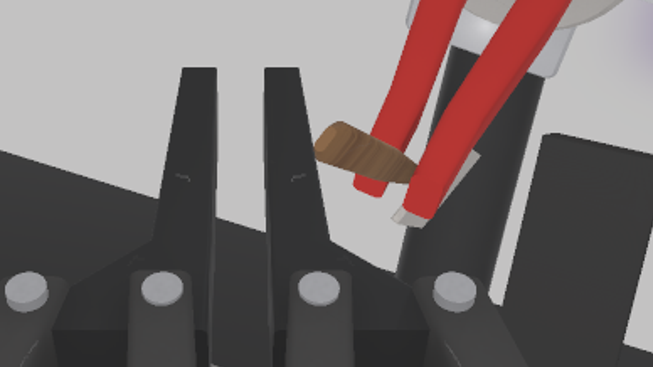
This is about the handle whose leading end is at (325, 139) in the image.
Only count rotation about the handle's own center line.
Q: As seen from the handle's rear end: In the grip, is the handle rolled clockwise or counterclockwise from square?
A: Counterclockwise
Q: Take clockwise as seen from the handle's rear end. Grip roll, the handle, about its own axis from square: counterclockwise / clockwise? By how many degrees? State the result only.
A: Counterclockwise, 16 degrees
